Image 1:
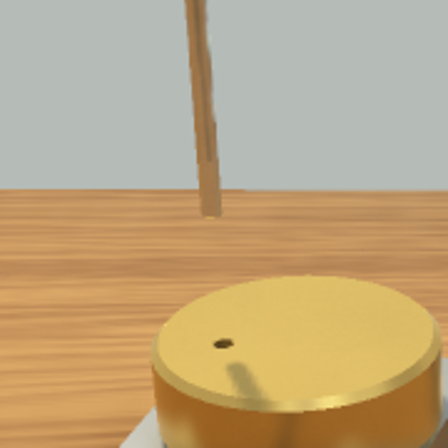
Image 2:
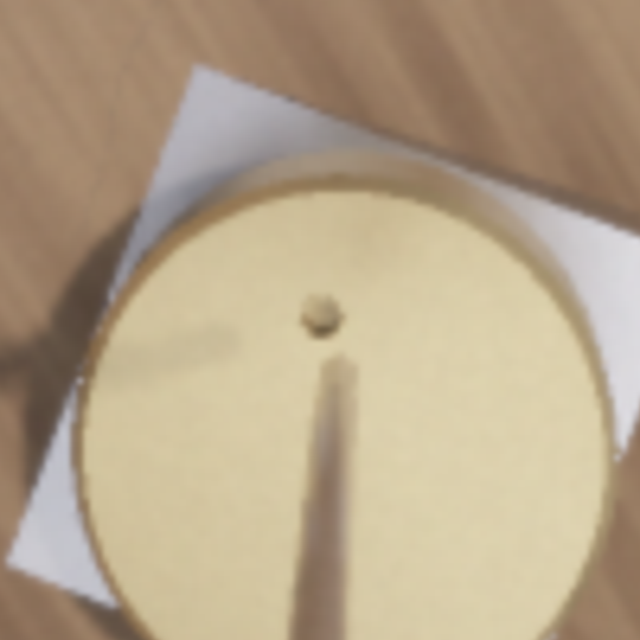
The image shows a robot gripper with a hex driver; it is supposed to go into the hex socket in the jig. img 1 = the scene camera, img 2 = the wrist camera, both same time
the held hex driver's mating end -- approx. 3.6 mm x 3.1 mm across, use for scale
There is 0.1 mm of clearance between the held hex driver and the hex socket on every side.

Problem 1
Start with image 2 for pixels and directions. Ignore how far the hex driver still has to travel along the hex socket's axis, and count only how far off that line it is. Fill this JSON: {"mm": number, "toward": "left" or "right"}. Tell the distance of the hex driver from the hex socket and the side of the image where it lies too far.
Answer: {"mm": 2.5, "toward": "right"}
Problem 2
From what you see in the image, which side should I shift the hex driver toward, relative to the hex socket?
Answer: The left
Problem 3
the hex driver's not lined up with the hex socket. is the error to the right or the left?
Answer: to the right
